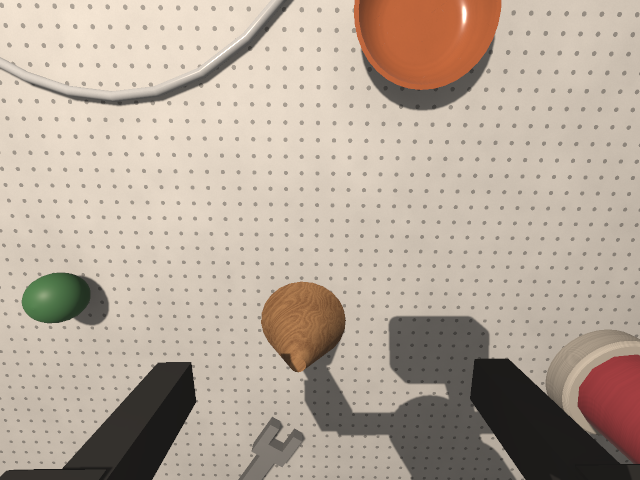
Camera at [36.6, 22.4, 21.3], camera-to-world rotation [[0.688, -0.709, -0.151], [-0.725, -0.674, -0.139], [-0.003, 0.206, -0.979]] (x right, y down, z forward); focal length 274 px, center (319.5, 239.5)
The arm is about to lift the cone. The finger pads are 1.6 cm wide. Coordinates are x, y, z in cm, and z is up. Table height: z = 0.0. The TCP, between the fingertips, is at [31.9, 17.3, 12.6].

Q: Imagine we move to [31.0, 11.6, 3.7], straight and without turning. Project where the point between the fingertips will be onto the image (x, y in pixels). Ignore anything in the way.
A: [376, 348]

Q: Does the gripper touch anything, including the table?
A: Yes

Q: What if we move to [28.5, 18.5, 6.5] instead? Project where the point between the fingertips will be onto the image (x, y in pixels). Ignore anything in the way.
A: [273, 331]

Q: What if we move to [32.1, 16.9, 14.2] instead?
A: [347, 419]

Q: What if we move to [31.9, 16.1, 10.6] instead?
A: [351, 363]

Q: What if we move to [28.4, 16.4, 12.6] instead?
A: [285, 449]
